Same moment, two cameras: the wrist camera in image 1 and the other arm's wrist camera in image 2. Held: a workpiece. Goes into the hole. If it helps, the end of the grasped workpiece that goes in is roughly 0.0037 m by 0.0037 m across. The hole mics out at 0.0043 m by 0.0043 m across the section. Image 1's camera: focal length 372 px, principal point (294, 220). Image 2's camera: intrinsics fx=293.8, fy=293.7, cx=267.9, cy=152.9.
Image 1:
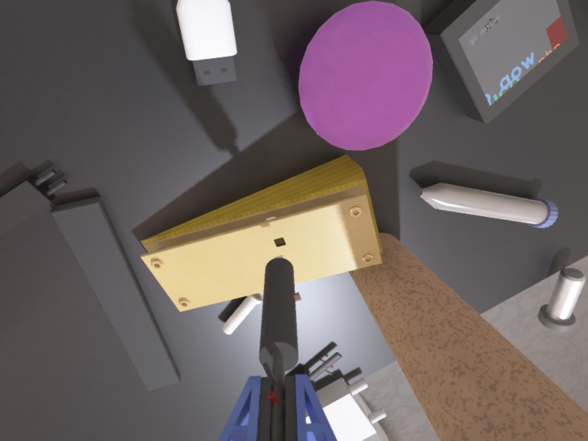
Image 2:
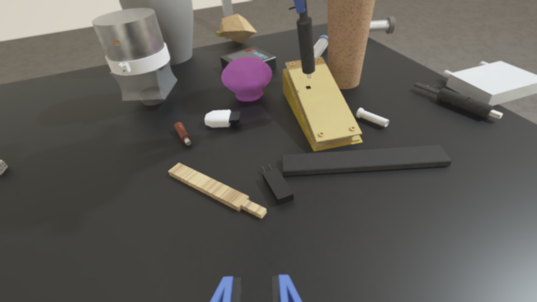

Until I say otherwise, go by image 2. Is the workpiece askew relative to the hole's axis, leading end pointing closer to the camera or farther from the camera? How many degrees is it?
Closer, 0.2°

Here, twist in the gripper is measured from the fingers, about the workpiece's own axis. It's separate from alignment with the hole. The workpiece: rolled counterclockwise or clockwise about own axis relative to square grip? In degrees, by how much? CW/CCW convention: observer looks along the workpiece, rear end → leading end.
Hard to tell from this view: somewhere between 4.0° counterclockwise and 37.0° counterclockwise. I'd look again from closer, or from another side.

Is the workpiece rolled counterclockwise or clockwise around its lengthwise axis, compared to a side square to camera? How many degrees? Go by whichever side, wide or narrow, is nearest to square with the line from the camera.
Unclear from this view: probably between 52.0° clockwise and 27.0° counterclockwise. I'd look again from closer, or from another side.

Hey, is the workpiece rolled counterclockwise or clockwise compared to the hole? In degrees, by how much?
Unclear from this view: probably between 4.0° clockwise and 29.0° counterclockwise. I'd look again from closer, or from another side.

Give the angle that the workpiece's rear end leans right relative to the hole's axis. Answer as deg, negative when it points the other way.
-9.3

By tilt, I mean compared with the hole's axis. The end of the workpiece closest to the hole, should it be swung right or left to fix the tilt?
It should be swung left.
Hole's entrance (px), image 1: (279, 242)
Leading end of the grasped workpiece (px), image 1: (279, 259)
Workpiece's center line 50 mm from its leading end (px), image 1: (278, 356)
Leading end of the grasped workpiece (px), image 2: (309, 77)
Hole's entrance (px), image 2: (308, 87)
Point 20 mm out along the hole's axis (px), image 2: (310, 68)
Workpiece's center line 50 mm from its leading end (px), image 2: (304, 20)
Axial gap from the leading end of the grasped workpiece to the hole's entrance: 11 mm
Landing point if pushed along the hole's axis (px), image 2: (308, 87)
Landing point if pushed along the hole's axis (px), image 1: (279, 242)

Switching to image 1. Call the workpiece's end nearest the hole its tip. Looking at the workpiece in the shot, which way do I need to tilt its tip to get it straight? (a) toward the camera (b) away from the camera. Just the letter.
a

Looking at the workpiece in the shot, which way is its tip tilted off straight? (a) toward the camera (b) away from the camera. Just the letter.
b
